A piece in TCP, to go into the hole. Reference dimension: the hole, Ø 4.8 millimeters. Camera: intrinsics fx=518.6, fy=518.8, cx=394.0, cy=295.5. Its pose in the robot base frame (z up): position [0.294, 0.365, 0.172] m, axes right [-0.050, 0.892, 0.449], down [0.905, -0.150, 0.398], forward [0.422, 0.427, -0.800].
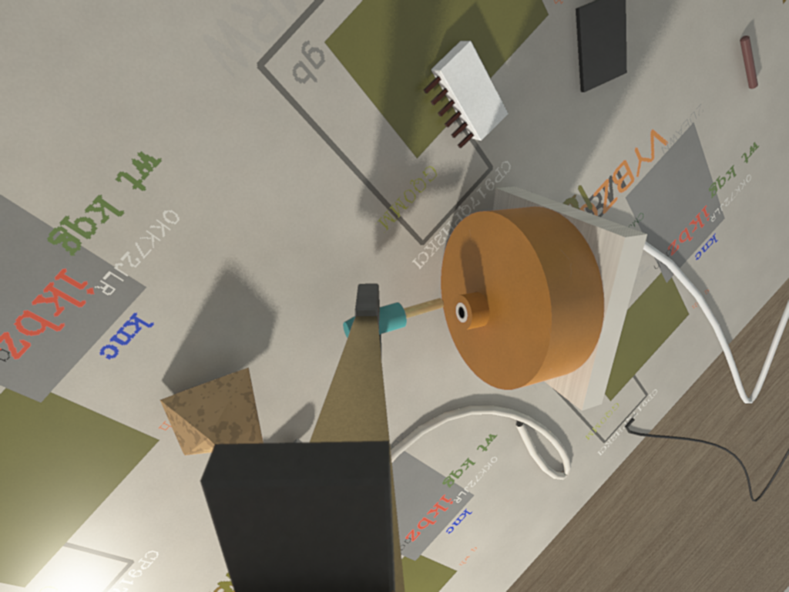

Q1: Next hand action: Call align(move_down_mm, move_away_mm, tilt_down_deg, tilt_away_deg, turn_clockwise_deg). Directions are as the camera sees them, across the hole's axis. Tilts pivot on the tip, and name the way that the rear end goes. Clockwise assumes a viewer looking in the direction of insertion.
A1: align(5.2, -4.6, -5, -3, 0)

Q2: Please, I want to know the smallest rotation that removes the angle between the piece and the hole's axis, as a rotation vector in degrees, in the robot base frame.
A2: [0, 0, -6]

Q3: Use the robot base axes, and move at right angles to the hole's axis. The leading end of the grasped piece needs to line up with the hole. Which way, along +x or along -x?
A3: +x

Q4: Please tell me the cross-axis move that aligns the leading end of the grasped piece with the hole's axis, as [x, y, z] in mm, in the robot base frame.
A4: [2.1, 0.0, 6.6]

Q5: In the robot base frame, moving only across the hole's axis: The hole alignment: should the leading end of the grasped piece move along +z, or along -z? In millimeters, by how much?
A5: +z, 6.6 mm

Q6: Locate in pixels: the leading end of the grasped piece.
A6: x=442, y=302

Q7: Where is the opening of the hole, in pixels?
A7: x=461, y=312

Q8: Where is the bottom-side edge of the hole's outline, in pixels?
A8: x=462, y=318

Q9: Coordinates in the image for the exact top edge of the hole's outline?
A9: x=460, y=306

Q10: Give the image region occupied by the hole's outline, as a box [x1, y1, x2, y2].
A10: [458, 306, 465, 318]

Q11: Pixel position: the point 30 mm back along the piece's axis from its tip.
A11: x=371, y=323

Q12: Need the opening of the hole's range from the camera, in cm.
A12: 19.9 cm

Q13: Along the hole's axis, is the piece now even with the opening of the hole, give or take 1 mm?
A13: No

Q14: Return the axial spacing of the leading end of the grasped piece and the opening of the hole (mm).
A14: 4.9 mm

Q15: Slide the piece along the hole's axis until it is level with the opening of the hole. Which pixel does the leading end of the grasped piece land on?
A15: x=452, y=300

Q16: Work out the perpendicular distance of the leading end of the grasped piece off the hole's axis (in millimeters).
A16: 6.9 mm
